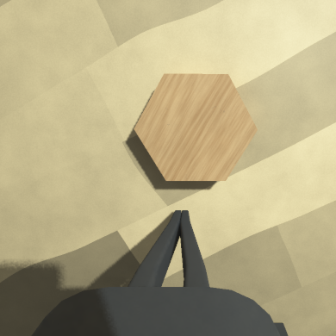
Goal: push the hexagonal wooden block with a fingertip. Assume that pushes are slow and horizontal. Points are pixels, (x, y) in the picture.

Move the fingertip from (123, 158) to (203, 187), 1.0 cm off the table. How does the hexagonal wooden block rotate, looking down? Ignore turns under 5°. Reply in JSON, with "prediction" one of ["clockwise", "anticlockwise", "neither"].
{"prediction": "anticlockwise"}
